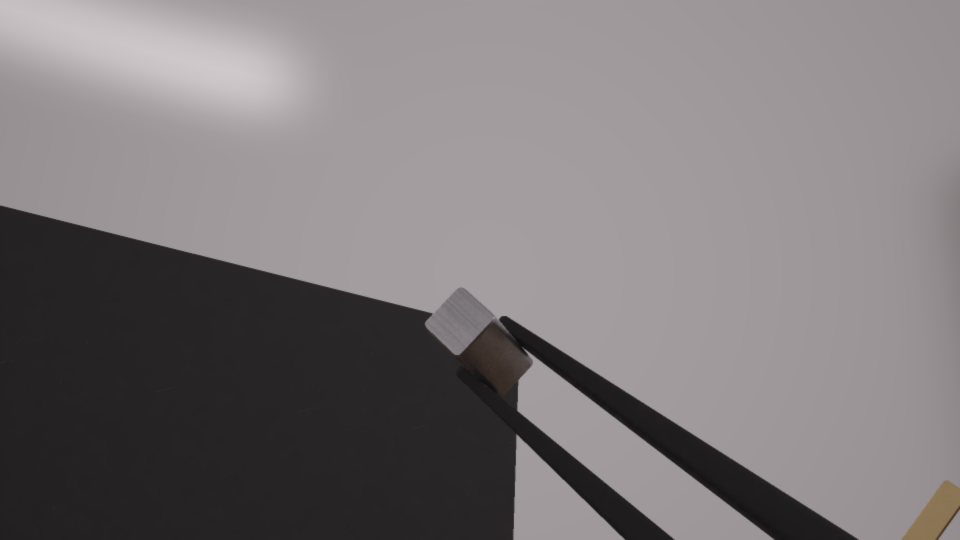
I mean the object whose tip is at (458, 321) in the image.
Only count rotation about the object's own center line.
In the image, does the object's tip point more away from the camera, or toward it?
Toward
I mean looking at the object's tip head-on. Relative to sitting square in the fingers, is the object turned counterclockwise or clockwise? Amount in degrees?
Clockwise, 4.1°
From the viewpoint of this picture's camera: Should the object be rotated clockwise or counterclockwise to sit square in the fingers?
Counterclockwise
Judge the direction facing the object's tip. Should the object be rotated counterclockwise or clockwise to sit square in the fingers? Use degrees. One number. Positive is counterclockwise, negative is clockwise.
4.1
